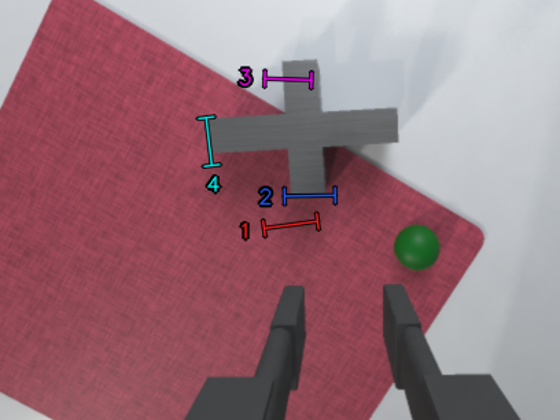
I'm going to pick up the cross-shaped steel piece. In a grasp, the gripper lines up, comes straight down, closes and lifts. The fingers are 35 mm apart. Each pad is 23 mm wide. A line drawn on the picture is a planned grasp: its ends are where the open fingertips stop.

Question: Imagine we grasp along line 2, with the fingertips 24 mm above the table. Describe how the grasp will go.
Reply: It swings in the fingers, since they grip too far from its center of mass.
